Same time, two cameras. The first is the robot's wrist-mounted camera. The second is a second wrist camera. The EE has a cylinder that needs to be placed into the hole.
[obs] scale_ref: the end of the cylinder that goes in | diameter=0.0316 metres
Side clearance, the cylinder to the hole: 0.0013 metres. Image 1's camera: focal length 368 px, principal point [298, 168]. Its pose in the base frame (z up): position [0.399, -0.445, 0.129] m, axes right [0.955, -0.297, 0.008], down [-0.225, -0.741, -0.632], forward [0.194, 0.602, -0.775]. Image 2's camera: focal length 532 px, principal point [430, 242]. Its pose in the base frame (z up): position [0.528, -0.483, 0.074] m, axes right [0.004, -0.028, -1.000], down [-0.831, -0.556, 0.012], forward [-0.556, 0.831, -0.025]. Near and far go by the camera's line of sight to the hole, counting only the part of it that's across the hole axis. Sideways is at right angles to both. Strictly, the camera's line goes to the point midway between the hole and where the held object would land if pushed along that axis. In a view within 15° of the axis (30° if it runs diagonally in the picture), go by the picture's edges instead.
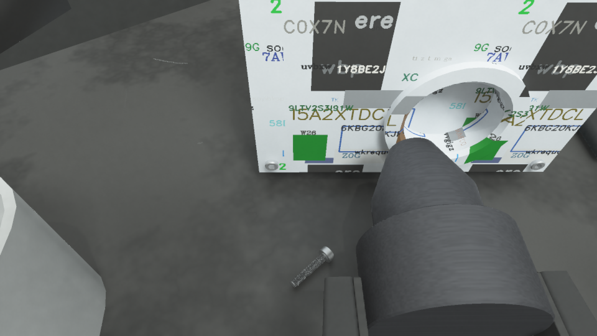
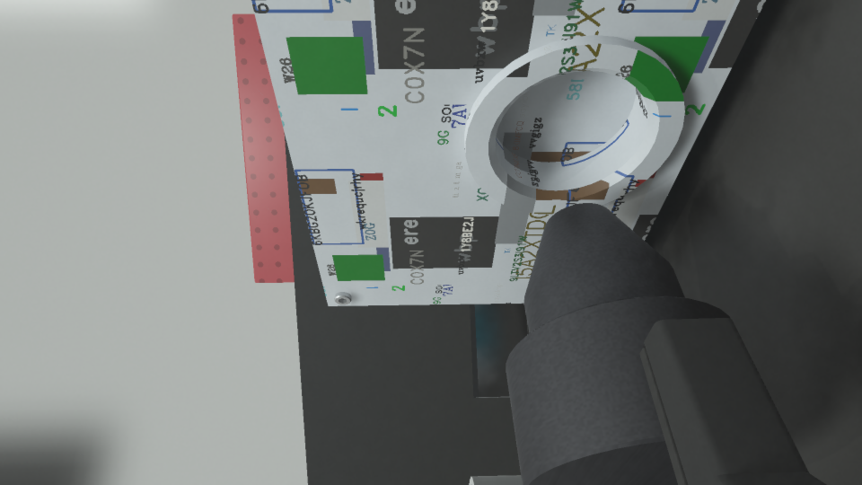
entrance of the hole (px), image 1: [454, 125]
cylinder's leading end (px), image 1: [411, 153]
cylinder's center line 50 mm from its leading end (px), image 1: [447, 302]
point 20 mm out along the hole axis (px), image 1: [471, 169]
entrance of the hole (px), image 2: [571, 142]
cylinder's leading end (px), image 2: [578, 226]
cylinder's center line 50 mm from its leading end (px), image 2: [639, 439]
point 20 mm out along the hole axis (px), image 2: [591, 207]
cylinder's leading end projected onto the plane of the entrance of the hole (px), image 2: [569, 194]
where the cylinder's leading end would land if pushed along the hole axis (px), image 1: [405, 131]

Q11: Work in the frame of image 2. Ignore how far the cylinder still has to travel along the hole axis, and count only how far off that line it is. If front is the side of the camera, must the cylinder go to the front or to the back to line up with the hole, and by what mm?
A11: To the front, 17 mm.

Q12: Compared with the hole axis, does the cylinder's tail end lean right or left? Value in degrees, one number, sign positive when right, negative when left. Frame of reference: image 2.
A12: 0.8

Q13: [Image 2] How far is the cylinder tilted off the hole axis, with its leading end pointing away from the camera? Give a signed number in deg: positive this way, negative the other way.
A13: -1.1

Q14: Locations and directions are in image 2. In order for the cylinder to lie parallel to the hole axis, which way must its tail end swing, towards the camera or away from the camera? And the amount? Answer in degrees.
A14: towards, 1.1°
